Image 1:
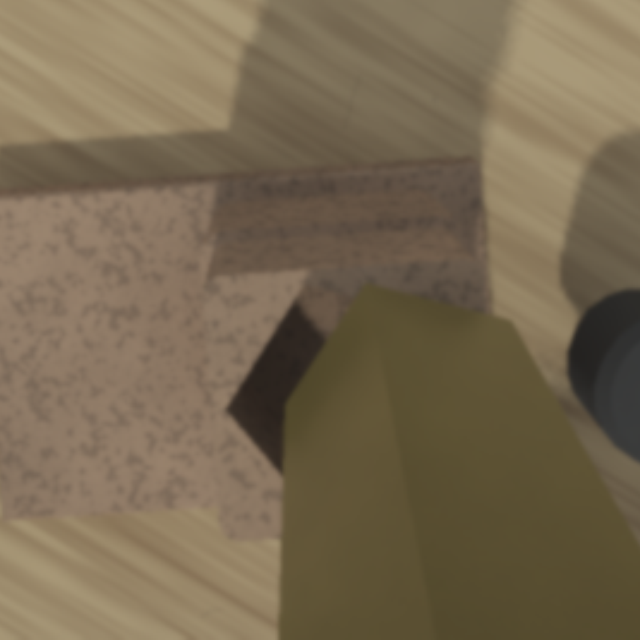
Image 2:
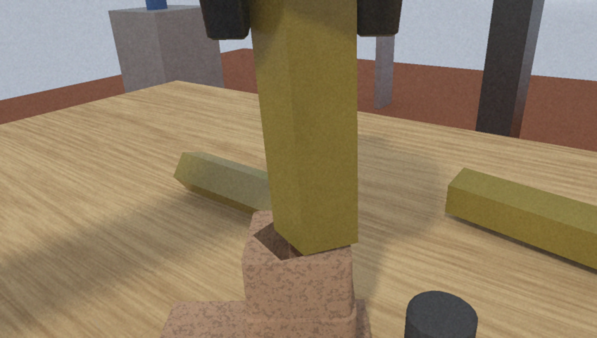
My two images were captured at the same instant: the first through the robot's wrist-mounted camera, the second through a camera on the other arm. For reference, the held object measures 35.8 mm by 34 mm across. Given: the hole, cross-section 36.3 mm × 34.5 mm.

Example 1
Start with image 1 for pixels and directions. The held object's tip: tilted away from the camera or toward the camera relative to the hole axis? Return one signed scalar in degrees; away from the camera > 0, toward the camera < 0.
-3

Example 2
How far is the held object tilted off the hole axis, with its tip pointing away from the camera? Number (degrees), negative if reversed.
-3

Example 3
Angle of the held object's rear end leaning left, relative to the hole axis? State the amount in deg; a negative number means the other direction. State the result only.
2

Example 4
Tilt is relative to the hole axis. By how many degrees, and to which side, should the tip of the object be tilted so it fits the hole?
2° to the left

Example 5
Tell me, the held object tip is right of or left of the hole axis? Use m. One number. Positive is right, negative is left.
0.009

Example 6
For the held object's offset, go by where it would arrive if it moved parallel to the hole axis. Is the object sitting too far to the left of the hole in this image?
No
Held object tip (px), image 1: (411, 398)
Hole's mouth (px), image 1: (351, 401)
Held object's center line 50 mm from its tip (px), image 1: (457, 581)
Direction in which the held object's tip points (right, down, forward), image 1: [0.04, -0.10, 0.99]
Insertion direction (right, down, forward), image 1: [0.01, -0.03, 1.00]
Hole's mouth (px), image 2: (298, 234)
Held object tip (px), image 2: (319, 227)
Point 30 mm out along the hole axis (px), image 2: (294, 168)
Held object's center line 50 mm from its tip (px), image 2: (312, 114)
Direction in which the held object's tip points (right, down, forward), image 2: [0.06, 0.88, 0.48]
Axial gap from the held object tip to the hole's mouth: 0.003 m
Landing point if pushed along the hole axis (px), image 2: (319, 232)
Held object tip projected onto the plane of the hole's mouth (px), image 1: (409, 392)
